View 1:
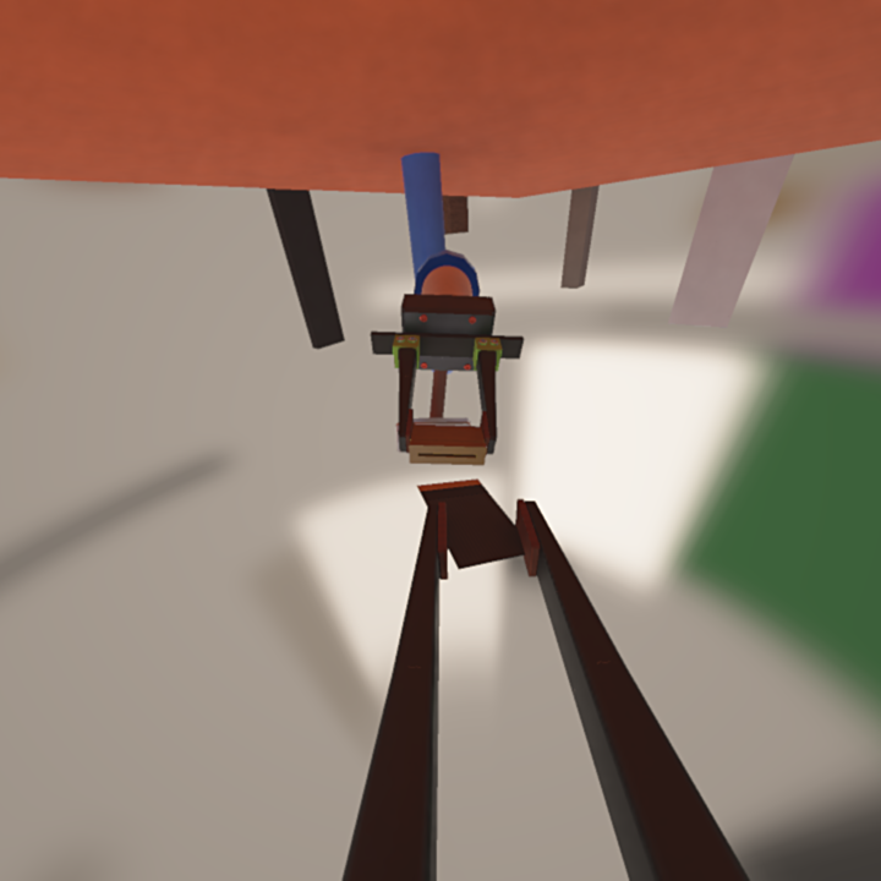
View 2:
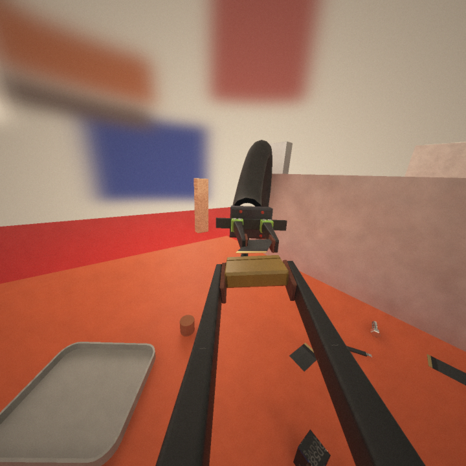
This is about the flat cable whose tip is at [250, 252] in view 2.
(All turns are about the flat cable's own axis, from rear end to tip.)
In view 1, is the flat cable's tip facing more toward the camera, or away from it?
Away
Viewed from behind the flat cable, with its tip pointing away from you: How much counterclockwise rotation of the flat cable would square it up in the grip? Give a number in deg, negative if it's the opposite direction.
10.8
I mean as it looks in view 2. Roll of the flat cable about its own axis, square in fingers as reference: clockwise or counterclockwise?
Counterclockwise
